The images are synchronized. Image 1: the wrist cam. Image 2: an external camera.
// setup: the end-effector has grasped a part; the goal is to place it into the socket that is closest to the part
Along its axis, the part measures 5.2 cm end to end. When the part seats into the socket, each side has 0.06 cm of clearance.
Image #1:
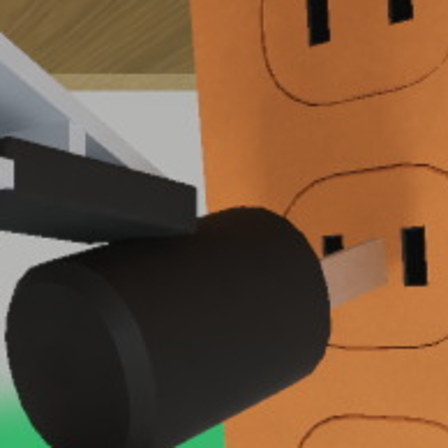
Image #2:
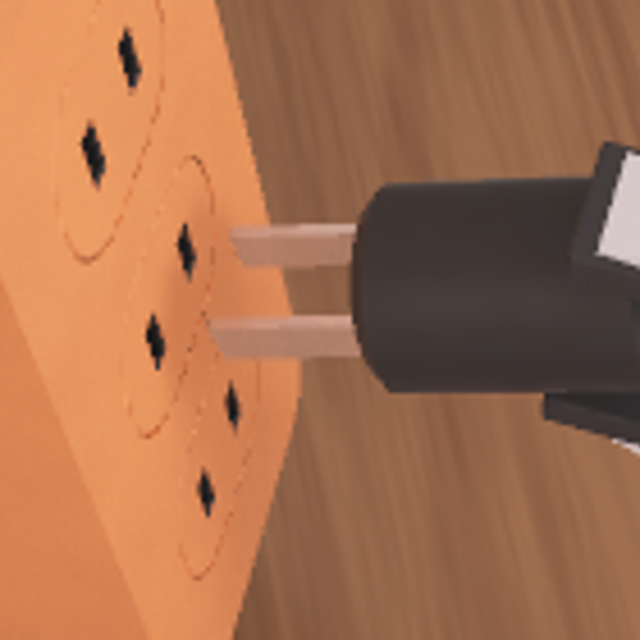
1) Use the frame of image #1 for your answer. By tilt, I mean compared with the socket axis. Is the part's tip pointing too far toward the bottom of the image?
No

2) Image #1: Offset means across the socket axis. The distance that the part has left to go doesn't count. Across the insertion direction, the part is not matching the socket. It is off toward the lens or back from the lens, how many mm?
Back from the lens, 1 mm.

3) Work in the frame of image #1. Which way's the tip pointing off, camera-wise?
Toward the camera.

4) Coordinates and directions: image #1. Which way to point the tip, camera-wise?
Away from the camera.

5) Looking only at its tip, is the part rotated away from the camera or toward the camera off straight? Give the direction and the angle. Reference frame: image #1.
Toward the camera, 5°
